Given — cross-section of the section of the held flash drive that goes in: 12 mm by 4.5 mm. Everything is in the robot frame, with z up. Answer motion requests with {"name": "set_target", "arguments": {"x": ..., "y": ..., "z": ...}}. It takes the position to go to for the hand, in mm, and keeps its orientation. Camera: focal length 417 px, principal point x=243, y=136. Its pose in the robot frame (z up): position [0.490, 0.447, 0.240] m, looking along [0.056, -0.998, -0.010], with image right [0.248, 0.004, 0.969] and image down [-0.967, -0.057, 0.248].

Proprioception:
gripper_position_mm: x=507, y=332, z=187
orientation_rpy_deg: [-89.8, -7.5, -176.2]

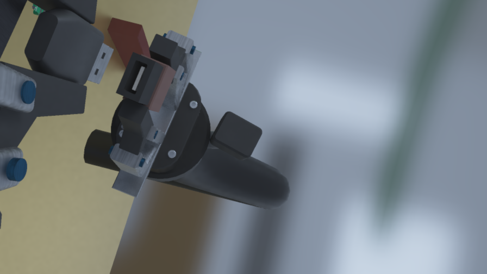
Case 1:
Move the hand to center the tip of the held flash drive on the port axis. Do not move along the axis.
{"name": "set_target", "arguments": {"x": 508, "y": 332, "z": 190}}
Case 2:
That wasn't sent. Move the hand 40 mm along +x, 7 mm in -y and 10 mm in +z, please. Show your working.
Now at x=507, y=332, z=187
Move by x=40, y=-7, z=10
x: 507 + 40 = 547
y: 332 - 7 = 325
z: 187 + 10 = 197
So: {"name": "set_target", "arguments": {"x": 547, "y": 325, "z": 197}}
